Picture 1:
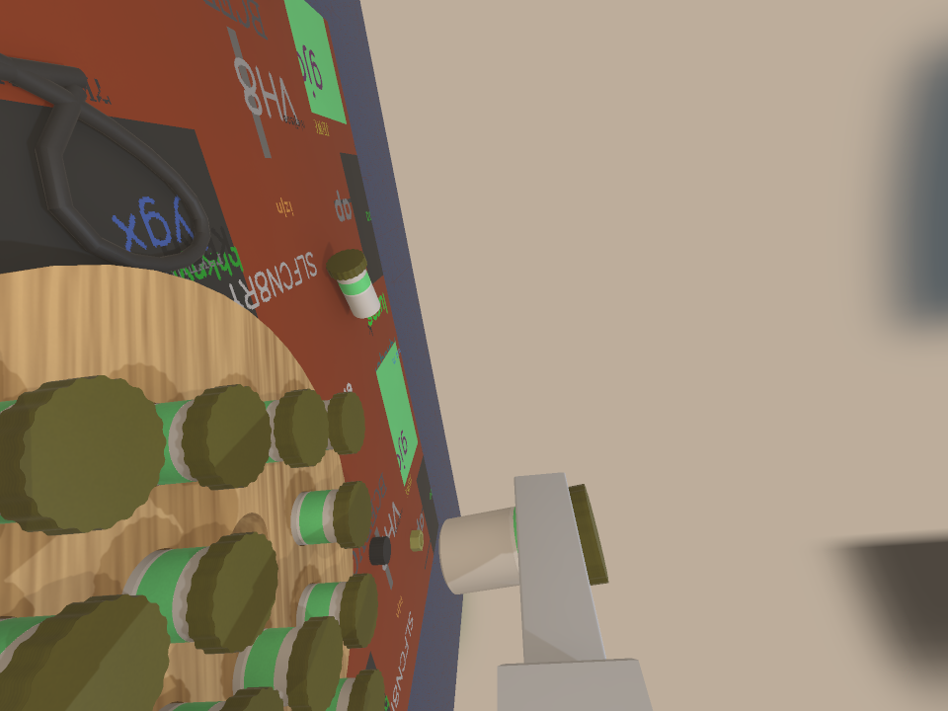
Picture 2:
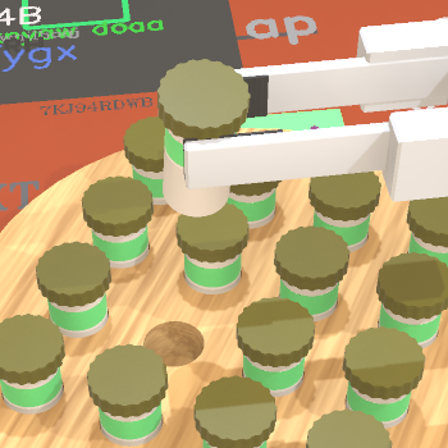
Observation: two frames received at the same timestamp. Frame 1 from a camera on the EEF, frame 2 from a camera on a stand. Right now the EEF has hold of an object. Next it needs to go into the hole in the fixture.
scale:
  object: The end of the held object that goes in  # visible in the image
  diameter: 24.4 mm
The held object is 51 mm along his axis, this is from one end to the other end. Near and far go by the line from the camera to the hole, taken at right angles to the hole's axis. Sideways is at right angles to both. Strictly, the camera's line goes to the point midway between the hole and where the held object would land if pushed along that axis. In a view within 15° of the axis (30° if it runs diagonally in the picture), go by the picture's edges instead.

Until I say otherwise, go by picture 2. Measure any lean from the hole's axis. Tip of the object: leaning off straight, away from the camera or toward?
Away

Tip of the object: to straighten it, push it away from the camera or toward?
Toward

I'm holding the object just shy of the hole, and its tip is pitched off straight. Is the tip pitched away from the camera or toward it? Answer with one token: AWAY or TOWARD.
AWAY

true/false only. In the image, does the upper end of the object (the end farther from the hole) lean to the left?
false

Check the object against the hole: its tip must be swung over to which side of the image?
Right

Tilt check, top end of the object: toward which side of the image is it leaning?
Right

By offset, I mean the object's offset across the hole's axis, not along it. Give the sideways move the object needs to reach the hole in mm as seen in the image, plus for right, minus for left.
-10.3 mm

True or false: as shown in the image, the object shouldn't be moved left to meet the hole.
False

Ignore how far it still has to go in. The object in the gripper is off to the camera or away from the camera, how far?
Away from the camera, 2.0 mm.

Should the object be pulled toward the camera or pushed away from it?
pulled

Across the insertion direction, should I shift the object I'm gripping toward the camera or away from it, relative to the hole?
I should shift it toward the camera.
